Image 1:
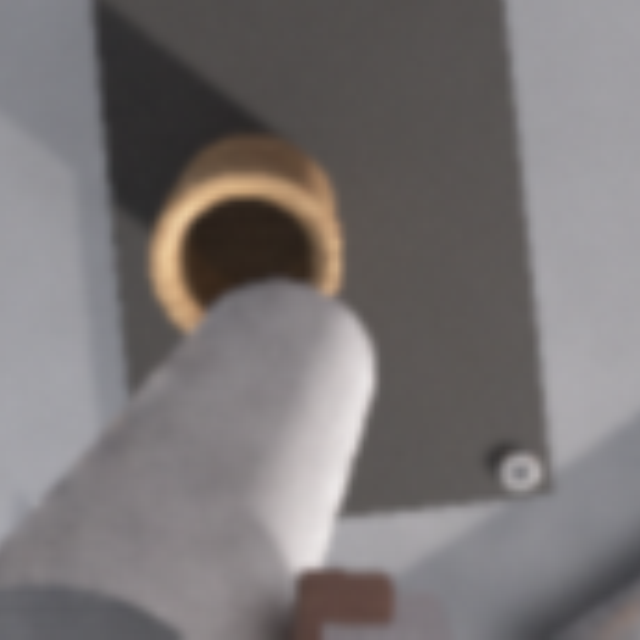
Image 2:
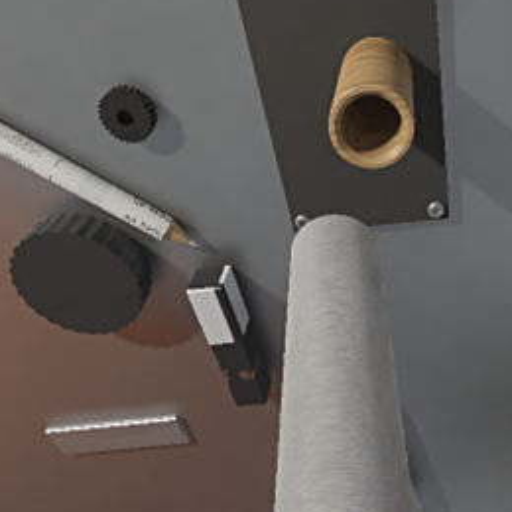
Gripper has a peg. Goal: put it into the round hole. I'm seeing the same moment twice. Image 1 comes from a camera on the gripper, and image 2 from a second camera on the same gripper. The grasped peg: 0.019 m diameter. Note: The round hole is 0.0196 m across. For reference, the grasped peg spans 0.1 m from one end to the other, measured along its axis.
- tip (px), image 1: [279, 369]
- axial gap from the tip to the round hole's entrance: 71 mm
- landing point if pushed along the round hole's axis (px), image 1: [284, 259]
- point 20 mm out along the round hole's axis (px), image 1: [240, 286]
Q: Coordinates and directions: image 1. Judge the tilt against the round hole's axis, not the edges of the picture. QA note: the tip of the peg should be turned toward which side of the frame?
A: Left
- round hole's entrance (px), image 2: [371, 129]
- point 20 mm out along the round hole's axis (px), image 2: [369, 155]
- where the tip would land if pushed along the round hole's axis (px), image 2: [353, 130]
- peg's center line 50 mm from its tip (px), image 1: [207, 498]
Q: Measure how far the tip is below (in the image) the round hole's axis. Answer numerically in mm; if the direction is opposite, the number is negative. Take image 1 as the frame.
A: 0
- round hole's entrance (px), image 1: [244, 262]
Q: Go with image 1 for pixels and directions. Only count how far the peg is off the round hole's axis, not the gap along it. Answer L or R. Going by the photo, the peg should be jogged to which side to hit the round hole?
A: L
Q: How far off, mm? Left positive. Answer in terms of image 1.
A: -5 mm
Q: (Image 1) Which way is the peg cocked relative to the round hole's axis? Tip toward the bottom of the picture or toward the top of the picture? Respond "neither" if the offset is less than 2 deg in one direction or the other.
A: neither
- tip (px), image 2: [335, 253]
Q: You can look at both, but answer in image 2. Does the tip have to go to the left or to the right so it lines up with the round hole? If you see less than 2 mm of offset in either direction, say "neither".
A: right
